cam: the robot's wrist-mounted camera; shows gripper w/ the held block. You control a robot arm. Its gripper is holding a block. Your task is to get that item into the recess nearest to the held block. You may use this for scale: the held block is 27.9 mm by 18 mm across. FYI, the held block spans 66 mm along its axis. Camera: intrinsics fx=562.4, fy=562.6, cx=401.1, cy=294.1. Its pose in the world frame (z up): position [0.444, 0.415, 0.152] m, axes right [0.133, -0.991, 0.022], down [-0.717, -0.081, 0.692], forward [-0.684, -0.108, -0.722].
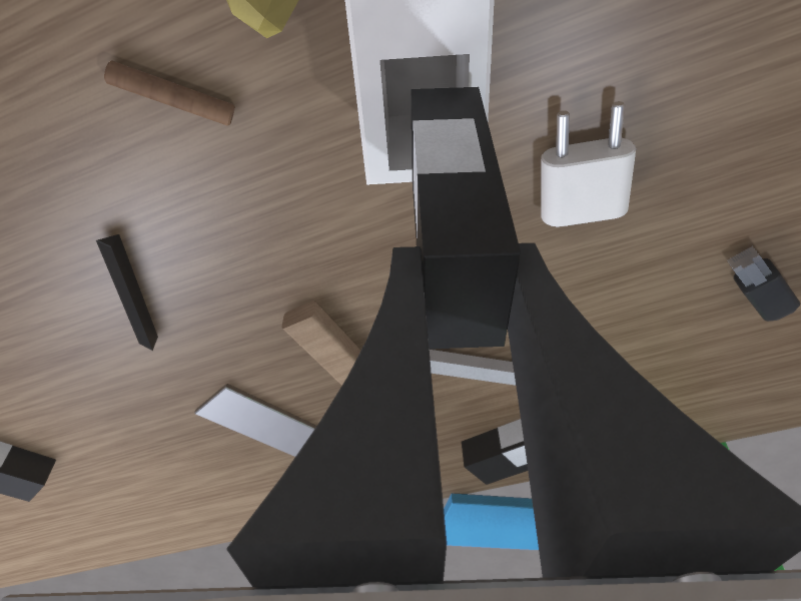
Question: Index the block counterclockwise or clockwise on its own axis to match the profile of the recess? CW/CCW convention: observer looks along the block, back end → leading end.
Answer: counterclockwise
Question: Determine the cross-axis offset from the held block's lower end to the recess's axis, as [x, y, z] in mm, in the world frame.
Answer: [3.3, 5.2, 0.0]
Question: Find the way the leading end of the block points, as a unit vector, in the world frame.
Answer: [0.05, 0.01, -1.00]
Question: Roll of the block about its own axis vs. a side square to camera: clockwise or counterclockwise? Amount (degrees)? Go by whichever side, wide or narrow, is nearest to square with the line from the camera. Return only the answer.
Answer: 9° clockwise
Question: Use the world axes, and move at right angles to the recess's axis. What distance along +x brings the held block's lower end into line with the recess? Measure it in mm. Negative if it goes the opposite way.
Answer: 3.3
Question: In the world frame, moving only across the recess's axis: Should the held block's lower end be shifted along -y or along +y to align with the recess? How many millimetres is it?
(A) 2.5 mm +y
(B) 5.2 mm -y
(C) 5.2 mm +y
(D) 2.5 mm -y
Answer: C
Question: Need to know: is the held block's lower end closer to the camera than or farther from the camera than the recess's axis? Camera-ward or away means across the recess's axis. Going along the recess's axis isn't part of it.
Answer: farther
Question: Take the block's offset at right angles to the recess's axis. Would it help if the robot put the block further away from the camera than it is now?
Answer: No
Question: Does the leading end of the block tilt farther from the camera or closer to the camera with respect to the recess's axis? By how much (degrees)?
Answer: 3° closer
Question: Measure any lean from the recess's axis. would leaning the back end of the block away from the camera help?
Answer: no
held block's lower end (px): [443, 134]
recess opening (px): [426, 116]
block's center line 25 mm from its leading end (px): [450, 186]
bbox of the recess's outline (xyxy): [379, 53, 469, 171]
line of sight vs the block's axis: 31°
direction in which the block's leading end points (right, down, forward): [-0.03, -0.73, 0.69]
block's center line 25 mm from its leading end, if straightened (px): [450, 182]
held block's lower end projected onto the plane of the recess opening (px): [442, 129]
